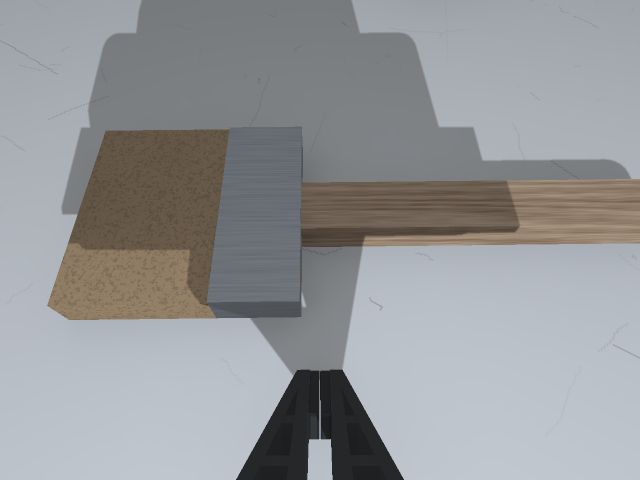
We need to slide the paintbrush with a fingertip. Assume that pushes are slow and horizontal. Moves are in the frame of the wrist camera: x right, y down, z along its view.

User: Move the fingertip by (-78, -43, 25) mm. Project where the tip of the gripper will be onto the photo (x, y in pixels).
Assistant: (86, 228)

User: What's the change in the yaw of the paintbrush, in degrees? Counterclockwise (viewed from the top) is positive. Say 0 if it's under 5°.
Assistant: -15

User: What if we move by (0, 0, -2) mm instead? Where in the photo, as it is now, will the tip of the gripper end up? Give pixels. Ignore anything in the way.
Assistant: (319, 383)

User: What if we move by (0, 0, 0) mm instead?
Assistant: (318, 380)
